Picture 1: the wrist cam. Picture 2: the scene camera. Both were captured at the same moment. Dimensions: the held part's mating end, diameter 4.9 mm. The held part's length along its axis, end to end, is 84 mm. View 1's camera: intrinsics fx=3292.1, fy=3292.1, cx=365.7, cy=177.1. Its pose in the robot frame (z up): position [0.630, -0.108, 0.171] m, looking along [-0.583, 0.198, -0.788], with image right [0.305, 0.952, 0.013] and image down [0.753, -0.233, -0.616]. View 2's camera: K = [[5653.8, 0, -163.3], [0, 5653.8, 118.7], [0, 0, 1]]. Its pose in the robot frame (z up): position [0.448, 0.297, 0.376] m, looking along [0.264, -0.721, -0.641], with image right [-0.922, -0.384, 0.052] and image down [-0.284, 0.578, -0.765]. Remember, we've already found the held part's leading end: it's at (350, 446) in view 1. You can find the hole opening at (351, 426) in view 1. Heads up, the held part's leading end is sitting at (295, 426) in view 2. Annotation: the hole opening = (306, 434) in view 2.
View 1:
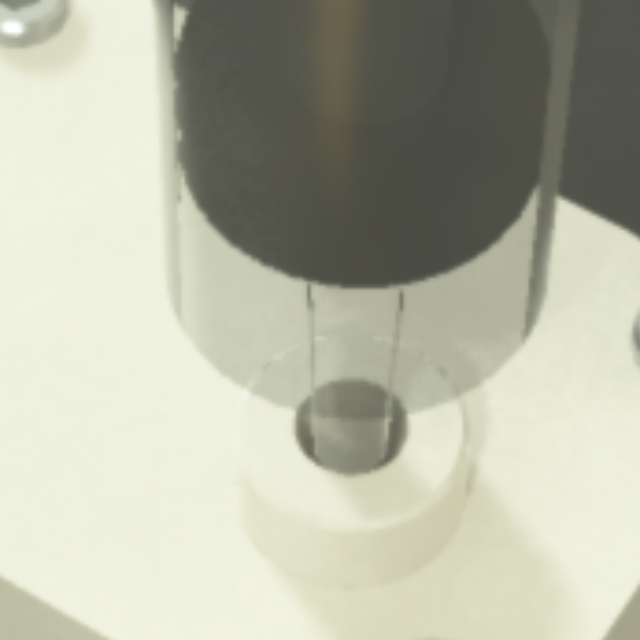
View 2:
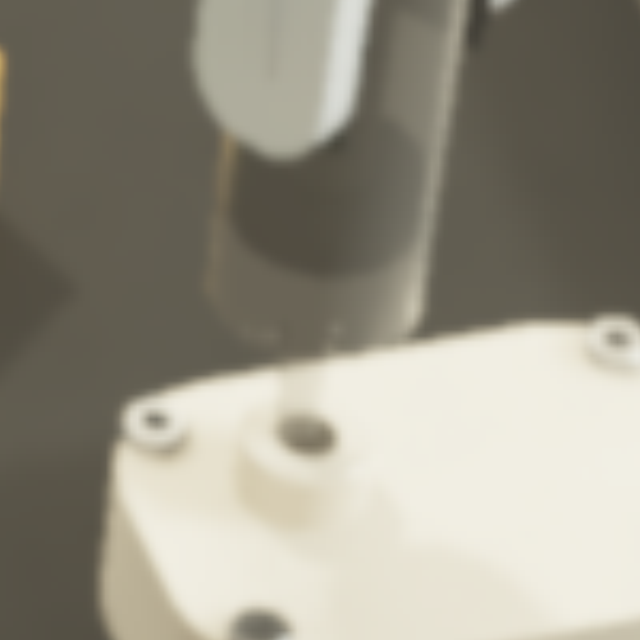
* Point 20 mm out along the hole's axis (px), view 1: (355, 199)
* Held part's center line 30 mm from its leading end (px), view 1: (362, 88)
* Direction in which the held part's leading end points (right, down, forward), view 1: [-0.02, 0.62, 0.79]
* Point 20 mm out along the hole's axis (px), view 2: (330, 272)
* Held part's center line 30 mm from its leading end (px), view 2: (328, 180)
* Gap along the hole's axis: 0 mm
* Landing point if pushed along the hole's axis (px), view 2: (295, 427)
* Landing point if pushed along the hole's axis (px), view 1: (350, 447)

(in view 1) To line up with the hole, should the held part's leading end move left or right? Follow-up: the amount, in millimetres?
0 mm

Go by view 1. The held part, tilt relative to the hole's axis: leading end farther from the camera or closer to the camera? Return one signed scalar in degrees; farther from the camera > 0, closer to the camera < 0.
0

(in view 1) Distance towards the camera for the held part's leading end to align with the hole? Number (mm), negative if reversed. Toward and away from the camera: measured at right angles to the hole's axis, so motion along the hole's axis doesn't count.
-1
